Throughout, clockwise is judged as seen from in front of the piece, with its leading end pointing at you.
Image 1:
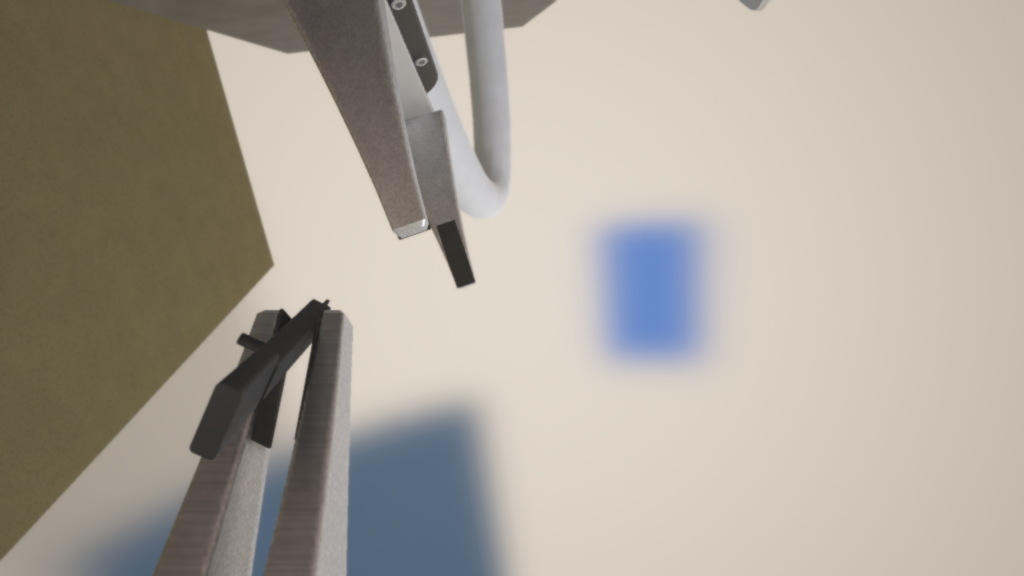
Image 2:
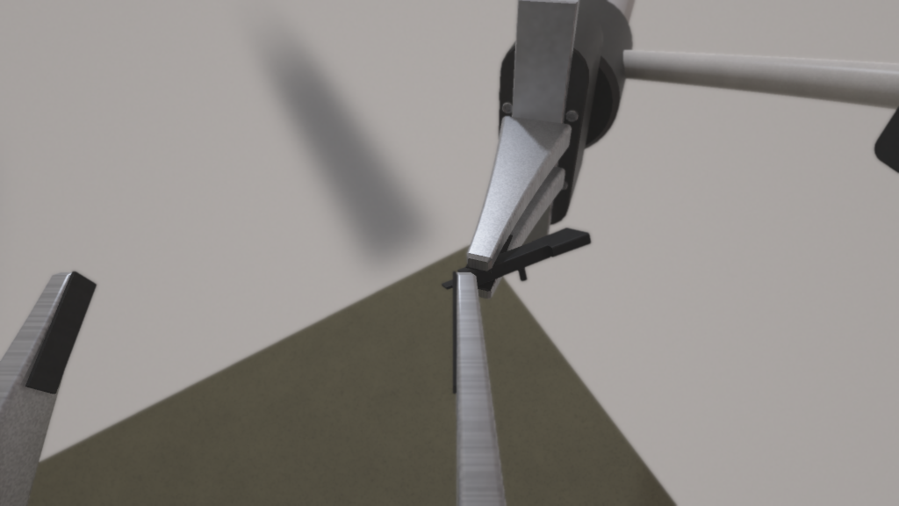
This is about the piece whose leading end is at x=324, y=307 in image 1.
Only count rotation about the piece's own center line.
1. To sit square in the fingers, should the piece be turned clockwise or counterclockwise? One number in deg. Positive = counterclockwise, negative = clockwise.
-29
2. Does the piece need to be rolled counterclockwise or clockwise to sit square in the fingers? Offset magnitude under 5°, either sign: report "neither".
clockwise
